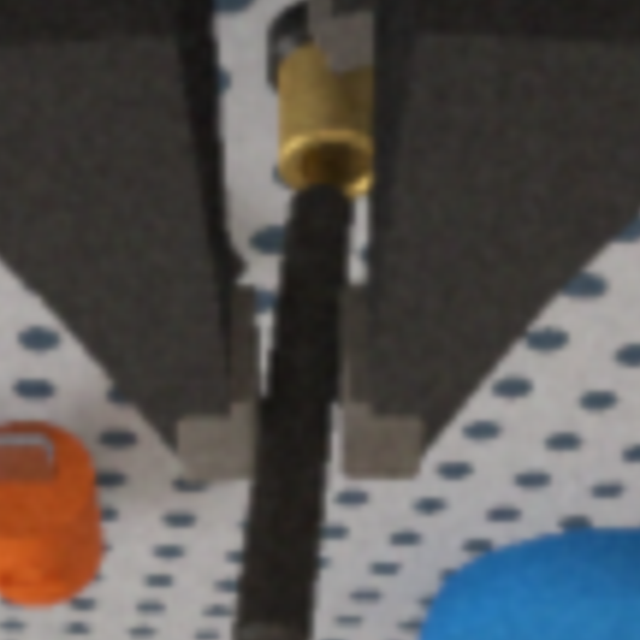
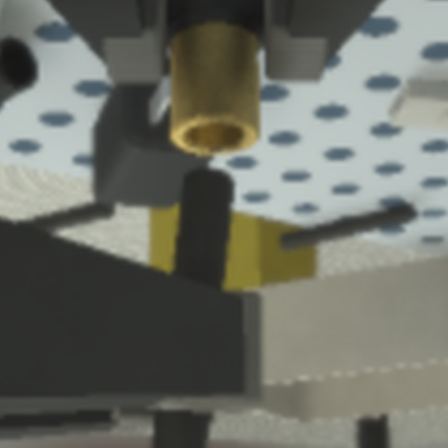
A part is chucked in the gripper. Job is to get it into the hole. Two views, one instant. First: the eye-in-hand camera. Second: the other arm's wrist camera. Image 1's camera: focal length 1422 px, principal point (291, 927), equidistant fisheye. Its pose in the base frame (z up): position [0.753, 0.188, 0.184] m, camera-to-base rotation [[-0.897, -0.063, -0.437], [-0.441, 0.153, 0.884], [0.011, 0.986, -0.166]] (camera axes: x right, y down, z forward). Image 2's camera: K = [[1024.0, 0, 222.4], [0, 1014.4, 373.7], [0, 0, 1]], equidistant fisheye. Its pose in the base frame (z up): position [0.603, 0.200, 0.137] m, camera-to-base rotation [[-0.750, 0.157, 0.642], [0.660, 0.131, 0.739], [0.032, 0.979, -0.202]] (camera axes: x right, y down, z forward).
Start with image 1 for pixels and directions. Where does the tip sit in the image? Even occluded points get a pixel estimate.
(322, 201)

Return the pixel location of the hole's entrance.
(335, 169)

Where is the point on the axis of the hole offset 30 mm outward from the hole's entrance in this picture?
(341, 380)

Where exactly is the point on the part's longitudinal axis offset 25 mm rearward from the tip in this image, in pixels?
(302, 370)

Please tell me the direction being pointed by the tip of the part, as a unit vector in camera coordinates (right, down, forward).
[0.09, -0.96, 0.27]

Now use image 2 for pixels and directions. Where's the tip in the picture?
(210, 173)

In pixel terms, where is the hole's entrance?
(215, 137)

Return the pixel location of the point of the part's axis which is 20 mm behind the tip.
(194, 308)

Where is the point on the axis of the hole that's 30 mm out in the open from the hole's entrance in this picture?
(215, 338)

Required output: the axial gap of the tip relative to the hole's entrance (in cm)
0.52 cm

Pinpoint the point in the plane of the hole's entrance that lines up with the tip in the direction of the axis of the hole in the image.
(210, 141)

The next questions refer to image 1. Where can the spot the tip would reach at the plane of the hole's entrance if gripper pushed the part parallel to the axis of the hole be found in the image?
(321, 168)

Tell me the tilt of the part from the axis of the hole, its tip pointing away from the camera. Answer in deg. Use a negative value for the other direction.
+4

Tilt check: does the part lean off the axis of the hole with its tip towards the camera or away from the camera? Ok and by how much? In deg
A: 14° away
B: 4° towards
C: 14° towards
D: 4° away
D

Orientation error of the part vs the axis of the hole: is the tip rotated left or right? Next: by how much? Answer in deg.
Right, 6°

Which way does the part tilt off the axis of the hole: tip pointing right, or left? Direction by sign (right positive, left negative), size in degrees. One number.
+6

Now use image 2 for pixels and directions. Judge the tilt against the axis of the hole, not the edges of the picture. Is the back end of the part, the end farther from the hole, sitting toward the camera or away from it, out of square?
Away from it

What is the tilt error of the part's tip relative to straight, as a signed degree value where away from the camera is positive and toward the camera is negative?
-4°
